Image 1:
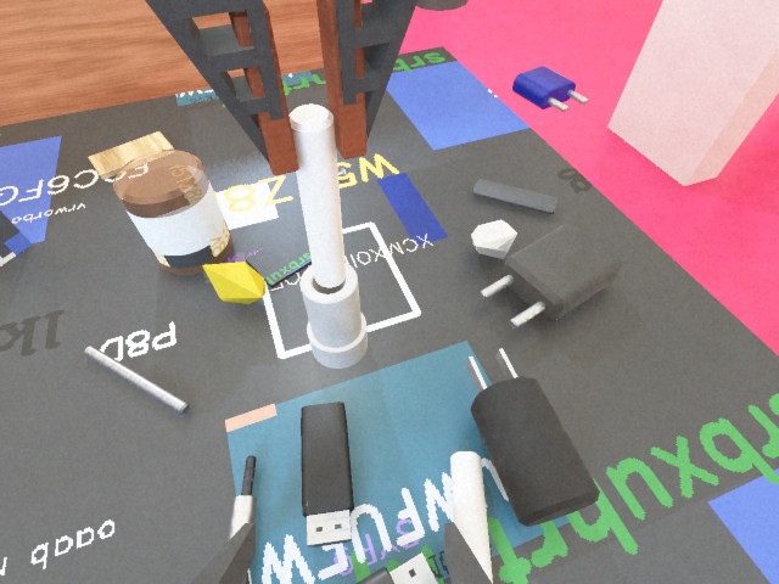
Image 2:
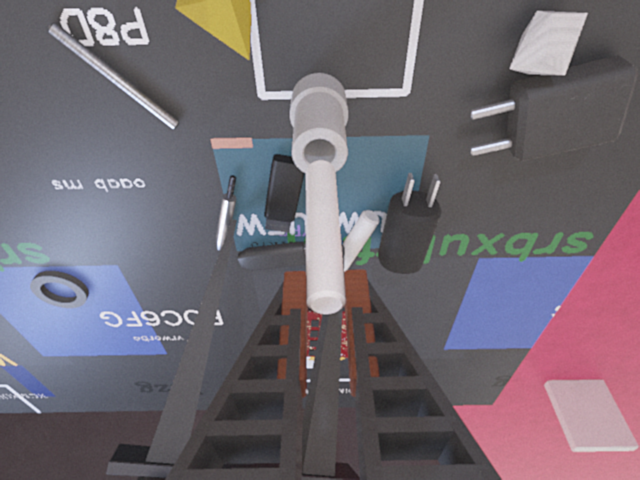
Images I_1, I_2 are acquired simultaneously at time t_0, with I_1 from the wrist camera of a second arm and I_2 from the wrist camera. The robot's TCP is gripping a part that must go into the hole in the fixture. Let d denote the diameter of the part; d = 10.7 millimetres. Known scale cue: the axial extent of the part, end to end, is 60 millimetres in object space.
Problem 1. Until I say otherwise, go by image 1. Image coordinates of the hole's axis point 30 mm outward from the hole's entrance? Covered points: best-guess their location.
(317, 215)
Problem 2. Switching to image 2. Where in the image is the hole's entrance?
(319, 154)
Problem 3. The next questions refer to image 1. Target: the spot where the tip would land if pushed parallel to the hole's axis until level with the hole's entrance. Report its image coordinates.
(332, 287)
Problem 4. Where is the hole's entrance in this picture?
(328, 280)
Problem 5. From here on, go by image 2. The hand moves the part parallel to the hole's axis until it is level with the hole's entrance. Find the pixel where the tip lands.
(320, 162)
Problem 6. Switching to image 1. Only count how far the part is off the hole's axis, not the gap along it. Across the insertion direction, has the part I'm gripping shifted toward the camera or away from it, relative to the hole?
It has shifted toward the camera.
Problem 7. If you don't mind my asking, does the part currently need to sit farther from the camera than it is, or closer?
farther
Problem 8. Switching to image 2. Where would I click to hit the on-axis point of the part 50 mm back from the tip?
(325, 277)
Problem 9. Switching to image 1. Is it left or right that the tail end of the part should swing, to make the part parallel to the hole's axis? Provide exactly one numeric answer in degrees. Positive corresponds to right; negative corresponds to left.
-1
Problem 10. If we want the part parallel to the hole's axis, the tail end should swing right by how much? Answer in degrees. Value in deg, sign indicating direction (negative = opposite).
-1
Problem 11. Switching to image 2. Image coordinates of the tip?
(320, 170)
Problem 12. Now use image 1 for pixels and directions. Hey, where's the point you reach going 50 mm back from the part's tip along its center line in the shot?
(314, 151)
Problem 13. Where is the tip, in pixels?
(330, 277)
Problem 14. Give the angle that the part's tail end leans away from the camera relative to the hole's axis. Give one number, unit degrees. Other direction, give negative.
-3
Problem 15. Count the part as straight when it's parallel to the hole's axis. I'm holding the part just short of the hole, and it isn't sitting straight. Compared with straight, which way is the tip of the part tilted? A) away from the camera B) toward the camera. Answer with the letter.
A
